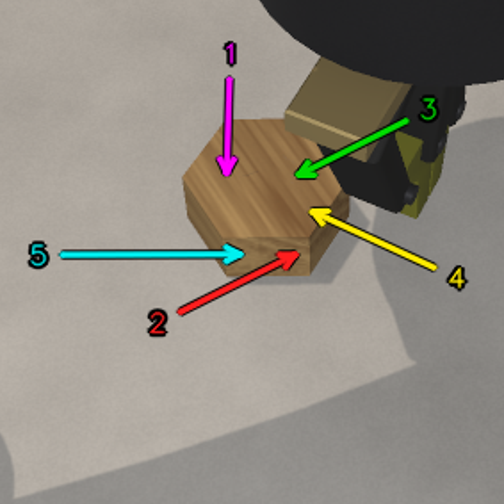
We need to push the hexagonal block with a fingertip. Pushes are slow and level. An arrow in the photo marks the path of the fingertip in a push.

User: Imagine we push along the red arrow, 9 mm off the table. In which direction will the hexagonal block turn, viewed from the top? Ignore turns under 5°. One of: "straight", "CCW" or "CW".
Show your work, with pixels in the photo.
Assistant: The push goes from (180, 311) to (295, 254).
In the photo, it goes mostly right.
The center of mass is at (267, 196).
The push's line passes below the center of mass.
Pushing right, below the center of mass, turns it counterclockwise.
Answer: CCW
